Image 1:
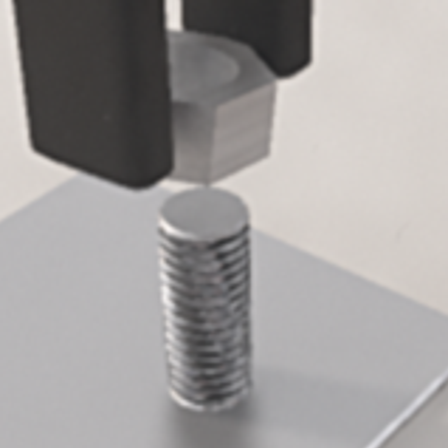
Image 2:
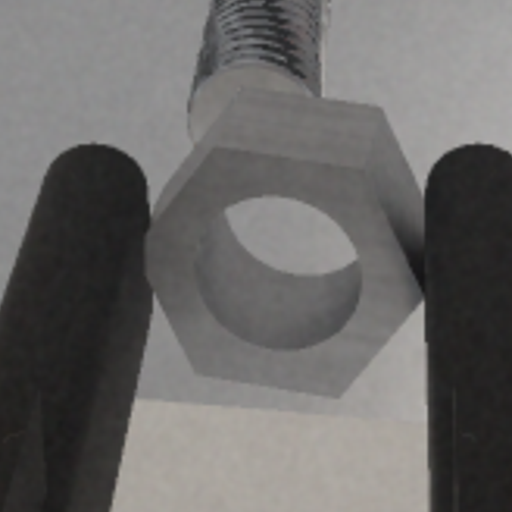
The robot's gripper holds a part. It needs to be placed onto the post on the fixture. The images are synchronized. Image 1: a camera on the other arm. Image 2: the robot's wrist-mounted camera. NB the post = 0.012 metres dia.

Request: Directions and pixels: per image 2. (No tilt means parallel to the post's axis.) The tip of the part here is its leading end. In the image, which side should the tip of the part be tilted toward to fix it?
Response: Left
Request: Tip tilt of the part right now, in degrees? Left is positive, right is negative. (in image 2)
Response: -7.4°
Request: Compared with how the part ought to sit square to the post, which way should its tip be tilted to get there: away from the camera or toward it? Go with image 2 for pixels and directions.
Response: Toward it
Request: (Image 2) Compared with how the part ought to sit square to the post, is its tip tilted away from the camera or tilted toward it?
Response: Away from the camera
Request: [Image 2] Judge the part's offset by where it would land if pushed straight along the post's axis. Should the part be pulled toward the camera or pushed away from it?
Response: pushed
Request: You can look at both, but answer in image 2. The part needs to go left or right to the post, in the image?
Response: Left
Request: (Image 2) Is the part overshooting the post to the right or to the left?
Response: right
